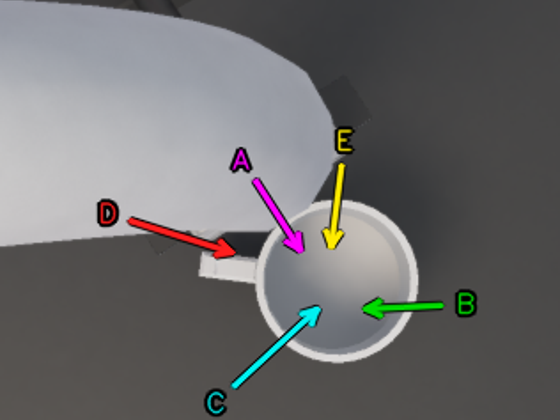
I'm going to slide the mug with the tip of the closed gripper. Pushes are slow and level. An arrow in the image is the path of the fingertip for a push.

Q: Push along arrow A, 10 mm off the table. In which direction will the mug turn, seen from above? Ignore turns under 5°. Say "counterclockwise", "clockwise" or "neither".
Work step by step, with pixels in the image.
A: The push goes from [255, 181] to [299, 249].
In the image, it goes mostly down.
The center of mass is at [322, 279].
The push's line passes through the center of mass.
Pushing down, through the center of mass, slides it with almost no turn.
Answer: neither
